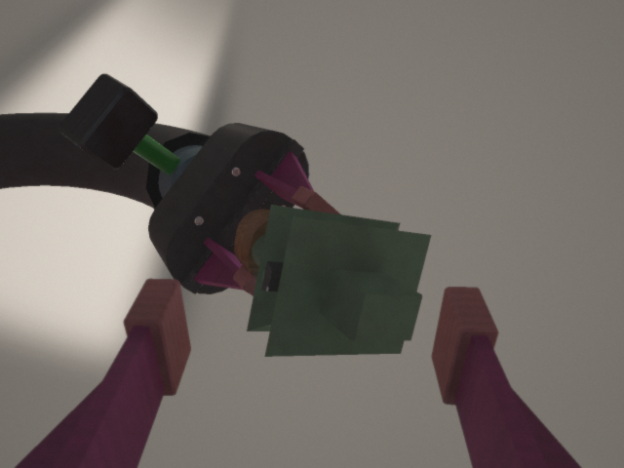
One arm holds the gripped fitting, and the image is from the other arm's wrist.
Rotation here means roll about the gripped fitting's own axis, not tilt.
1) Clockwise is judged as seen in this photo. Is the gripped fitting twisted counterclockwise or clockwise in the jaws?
Counterclockwise

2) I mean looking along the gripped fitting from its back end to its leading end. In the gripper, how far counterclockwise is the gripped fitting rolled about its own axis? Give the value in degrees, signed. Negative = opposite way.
-28

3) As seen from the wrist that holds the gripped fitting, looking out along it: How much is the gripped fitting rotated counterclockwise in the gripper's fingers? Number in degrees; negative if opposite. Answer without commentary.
-28

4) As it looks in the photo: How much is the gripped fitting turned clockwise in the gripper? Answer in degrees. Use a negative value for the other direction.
-28
